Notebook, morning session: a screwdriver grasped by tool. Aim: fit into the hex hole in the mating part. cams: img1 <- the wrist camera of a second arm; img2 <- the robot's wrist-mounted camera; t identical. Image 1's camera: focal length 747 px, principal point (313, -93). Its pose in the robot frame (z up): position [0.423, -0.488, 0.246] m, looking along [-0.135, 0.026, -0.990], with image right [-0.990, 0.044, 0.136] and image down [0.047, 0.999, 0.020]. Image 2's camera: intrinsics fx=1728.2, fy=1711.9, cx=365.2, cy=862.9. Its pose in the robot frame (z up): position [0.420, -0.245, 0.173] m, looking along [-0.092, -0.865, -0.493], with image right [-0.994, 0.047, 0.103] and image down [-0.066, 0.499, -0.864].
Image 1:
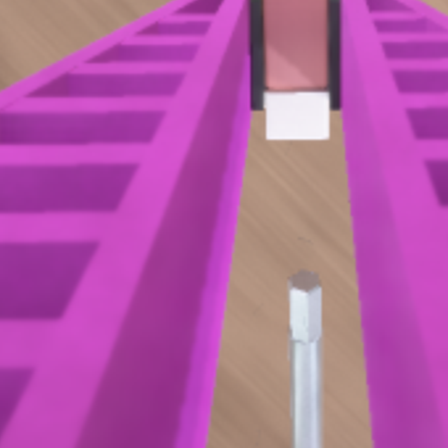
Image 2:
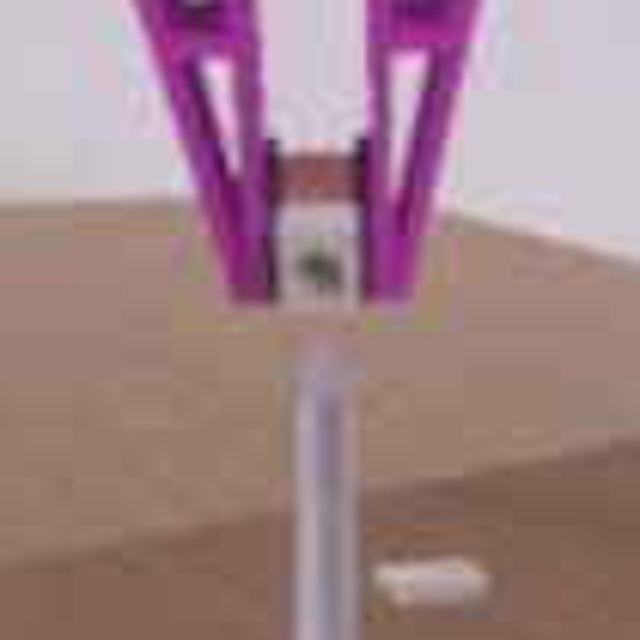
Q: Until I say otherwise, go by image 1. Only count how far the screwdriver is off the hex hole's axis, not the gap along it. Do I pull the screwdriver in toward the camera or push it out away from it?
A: Push it out away from the camera, 3 mm.
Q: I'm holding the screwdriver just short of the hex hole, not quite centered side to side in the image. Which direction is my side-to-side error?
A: Rightward.
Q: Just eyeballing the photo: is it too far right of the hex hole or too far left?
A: It's too far right.
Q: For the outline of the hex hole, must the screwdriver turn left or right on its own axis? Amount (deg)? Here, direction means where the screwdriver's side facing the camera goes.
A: Unclear from this view: somewhere between 21° left and 10° right. A closer look or another angle would help.
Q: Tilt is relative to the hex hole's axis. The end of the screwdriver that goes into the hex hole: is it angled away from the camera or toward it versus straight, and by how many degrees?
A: Toward the camera, 2°
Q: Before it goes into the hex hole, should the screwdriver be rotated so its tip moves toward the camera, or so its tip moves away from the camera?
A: It should be rotated so its tip moves away from the camera.
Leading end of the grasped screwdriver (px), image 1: (304, 280)
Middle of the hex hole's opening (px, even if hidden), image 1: (297, 120)
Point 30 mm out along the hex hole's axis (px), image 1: (300, 281)
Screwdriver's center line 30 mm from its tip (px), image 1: (306, 418)
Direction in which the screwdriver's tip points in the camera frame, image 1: [-0.01, -0.95, -0.32]
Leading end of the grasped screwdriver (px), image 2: (325, 366)
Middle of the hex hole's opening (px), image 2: (319, 274)
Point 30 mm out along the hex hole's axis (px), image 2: (319, 407)
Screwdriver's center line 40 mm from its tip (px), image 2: (327, 607)
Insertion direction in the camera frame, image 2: [-0.02, -0.71, 0.71]
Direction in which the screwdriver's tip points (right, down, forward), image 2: [-0.02, -0.73, 0.68]
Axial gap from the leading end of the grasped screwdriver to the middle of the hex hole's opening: 27 mm
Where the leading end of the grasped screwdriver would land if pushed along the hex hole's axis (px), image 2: (325, 249)
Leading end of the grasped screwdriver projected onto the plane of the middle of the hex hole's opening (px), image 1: (302, 131)
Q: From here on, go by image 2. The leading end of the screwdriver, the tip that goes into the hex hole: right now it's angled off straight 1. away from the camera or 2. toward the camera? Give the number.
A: 2
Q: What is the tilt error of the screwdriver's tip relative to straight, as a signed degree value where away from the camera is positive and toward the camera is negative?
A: -2°
